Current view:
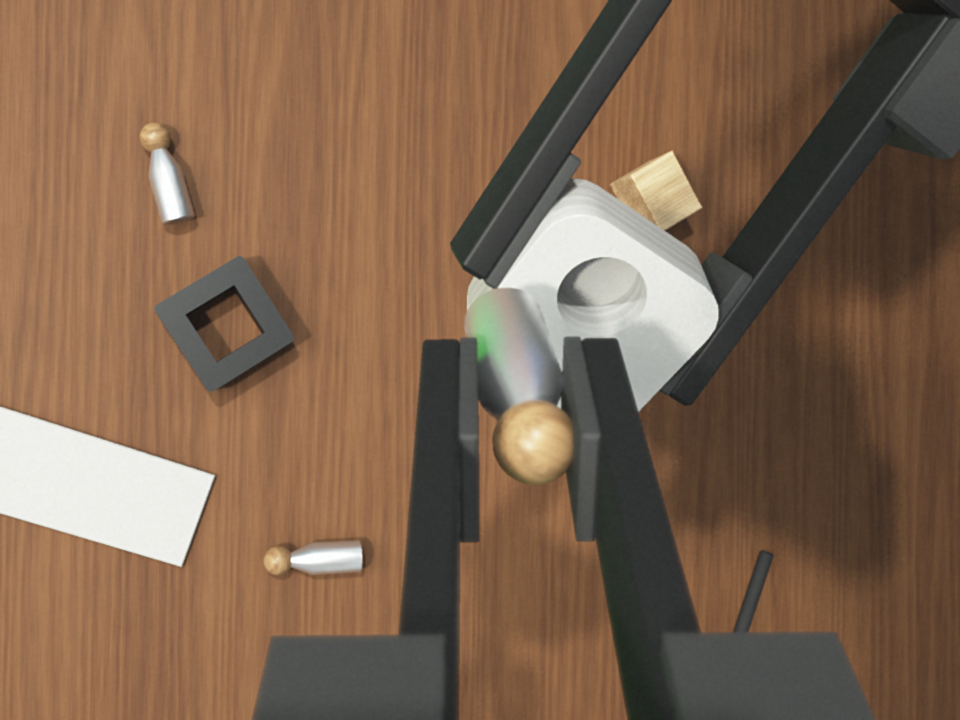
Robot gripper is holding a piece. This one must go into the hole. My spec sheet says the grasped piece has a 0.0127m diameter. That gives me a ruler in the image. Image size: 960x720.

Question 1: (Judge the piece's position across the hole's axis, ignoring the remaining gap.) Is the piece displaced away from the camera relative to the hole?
No
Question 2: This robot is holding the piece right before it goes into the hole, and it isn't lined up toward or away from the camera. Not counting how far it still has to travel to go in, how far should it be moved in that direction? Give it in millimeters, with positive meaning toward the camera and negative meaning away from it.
-8.3 mm
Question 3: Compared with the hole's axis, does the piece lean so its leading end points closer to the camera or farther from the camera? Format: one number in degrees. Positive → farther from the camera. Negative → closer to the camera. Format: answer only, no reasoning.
-1
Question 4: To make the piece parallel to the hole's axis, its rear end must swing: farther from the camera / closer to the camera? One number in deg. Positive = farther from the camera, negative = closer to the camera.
-1
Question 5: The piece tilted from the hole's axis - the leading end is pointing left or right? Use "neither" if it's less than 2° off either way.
left
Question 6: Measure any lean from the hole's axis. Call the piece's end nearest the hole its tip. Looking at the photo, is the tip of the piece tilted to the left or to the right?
To the left.
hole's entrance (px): [601, 297]
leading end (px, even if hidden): [503, 320]
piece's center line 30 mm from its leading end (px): [532, 431]
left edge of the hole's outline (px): [557, 304]
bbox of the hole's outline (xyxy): [556, 256, 647, 335]
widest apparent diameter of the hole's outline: 91 px
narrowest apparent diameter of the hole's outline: 78 px
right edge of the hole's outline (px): [646, 290]
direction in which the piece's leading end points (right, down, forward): [-0.10, -0.53, 0.84]
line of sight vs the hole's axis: 30°
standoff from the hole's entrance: 17.2 mm
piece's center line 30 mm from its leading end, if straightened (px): [509, 431]
